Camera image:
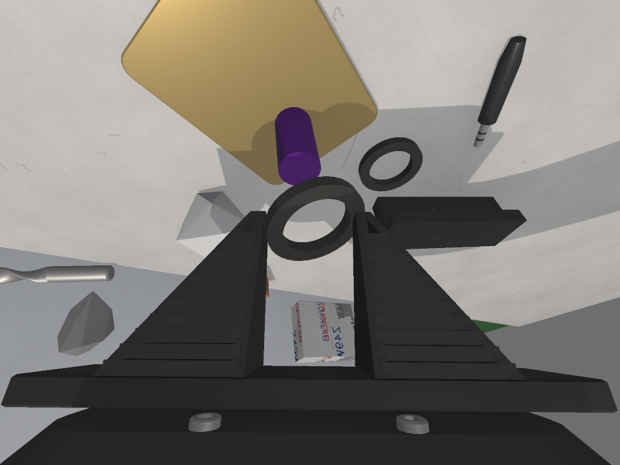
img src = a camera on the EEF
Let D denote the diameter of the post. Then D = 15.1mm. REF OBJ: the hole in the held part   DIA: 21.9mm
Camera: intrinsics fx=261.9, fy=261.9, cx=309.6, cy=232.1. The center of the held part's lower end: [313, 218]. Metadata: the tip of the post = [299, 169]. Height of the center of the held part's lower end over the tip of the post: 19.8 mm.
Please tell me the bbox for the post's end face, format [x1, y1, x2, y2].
[278, 152, 321, 185]

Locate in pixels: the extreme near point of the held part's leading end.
[306, 178]

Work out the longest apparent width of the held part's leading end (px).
101

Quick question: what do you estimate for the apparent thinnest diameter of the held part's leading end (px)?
68

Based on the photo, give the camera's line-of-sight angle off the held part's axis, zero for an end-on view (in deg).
48

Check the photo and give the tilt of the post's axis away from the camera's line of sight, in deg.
41

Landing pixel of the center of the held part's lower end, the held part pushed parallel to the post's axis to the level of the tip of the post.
[306, 175]

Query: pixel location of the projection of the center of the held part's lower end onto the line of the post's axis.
[306, 213]

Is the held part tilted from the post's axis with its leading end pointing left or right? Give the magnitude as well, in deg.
13° left

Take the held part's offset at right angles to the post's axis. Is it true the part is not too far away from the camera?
No

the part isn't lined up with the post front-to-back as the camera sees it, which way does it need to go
forward, toward the camera

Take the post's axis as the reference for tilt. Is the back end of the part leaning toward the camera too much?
Yes

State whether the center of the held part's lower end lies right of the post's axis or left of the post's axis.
right

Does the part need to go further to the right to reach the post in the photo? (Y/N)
N
